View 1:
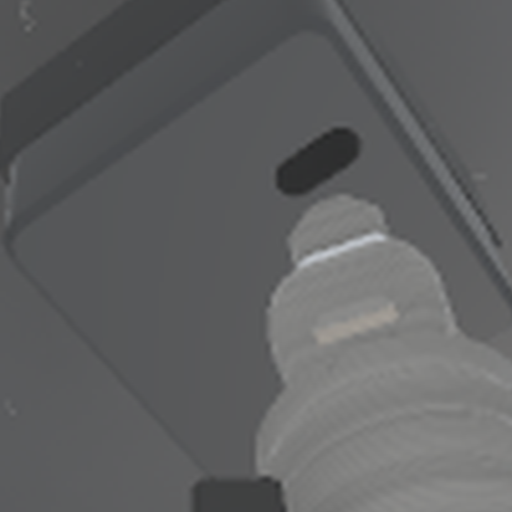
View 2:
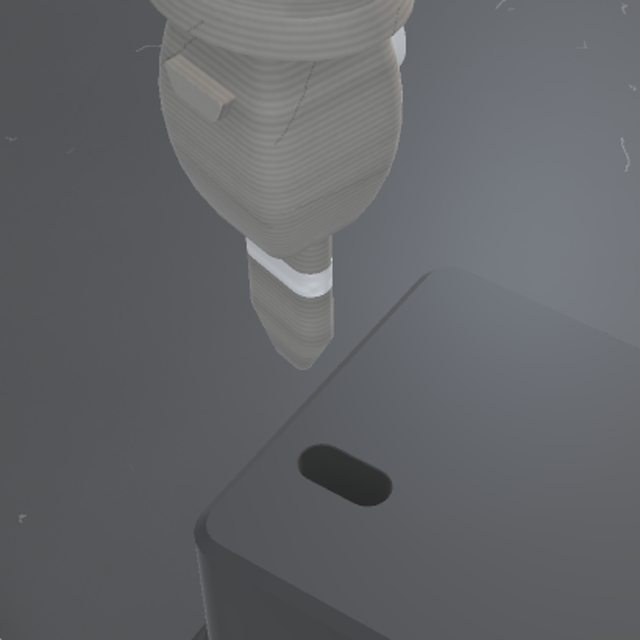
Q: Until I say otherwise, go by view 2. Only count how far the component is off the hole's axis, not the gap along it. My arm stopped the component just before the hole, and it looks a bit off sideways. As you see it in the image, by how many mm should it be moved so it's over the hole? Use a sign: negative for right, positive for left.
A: -5.2 mm
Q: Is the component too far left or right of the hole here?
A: left
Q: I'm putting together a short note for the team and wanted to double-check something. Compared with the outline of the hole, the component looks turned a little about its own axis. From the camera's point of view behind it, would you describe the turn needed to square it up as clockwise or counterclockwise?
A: Counterclockwise
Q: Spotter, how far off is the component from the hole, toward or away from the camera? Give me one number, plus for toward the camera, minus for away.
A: +3.8 mm
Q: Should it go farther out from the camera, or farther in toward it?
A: Farther out from the camera, 3.8 mm.
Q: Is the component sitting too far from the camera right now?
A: No
